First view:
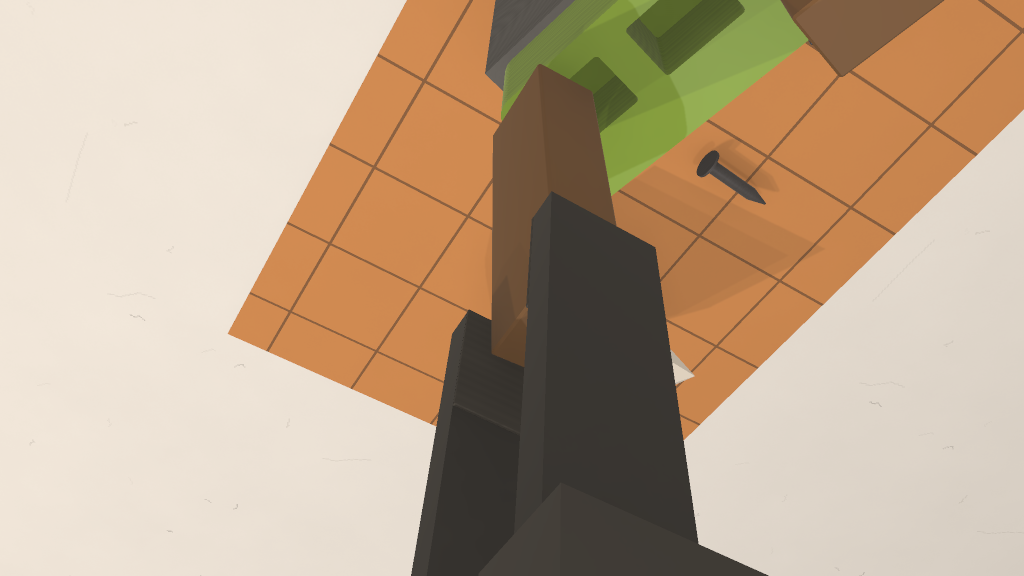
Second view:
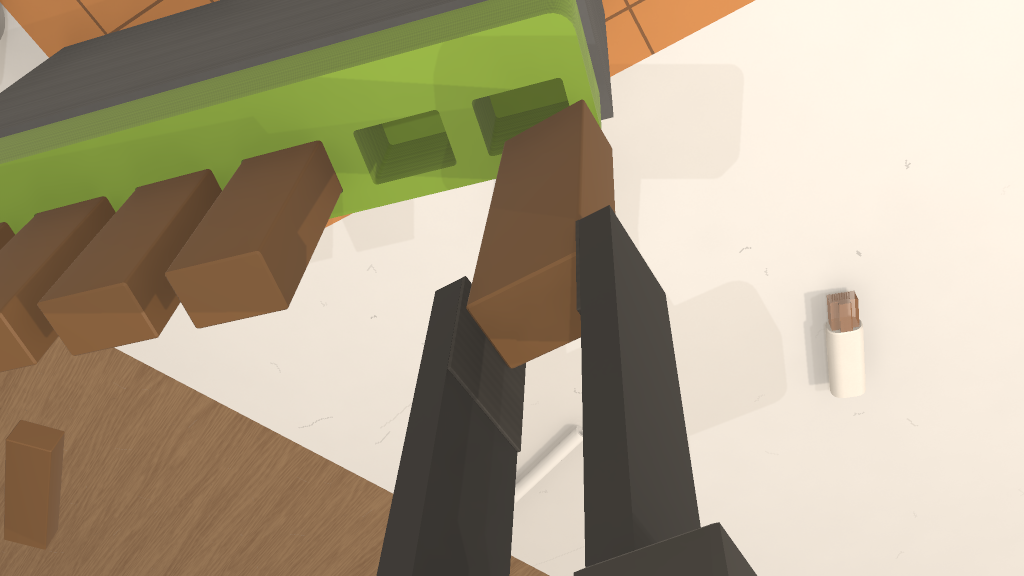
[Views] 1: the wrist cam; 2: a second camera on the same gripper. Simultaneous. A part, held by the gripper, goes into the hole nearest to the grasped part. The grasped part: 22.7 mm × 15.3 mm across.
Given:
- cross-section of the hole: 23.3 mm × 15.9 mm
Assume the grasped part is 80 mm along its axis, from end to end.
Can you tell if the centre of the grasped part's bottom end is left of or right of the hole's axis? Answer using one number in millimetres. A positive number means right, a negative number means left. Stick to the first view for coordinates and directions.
-10.0
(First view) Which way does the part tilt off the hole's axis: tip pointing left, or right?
Left
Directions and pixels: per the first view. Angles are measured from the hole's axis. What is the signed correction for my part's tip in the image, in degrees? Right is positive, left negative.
2°
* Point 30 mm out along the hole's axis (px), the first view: (586, 166)
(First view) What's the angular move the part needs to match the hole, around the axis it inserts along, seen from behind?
15 degrees clockwise
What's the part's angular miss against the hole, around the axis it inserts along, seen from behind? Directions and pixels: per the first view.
15 degrees counterclockwise
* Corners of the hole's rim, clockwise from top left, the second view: (470, 100), (561, 76), (577, 135), (489, 157)
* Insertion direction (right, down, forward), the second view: [0.06, -0.55, 0.83]
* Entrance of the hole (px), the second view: (524, 118)
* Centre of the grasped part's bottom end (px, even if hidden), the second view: (558, 145)
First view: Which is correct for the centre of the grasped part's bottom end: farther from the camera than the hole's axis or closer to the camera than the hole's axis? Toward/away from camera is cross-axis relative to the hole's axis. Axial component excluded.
Closer
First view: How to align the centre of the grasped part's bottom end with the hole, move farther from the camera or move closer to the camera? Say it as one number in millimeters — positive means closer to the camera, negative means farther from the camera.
-1.0
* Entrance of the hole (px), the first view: (582, 108)
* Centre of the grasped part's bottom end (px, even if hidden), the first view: (541, 114)
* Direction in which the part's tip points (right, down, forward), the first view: [-0.01, -0.62, 0.78]
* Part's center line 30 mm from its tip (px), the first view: (547, 179)
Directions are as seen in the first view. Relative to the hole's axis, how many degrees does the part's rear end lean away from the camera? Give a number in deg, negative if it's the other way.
3
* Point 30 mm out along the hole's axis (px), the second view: (518, 171)
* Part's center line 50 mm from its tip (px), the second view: (549, 236)
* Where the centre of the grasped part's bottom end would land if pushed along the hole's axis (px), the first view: (542, 106)
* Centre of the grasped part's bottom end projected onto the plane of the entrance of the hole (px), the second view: (558, 137)
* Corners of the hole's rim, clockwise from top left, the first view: (526, 117), (596, 54), (639, 99), (569, 158)
